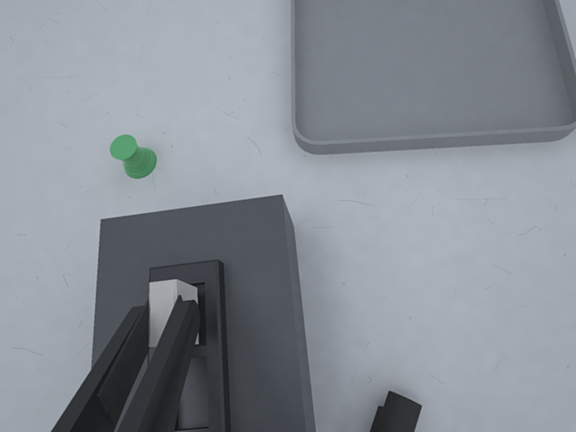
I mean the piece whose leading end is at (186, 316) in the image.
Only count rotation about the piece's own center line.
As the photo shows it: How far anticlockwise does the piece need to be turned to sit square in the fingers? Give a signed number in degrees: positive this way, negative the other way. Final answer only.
0
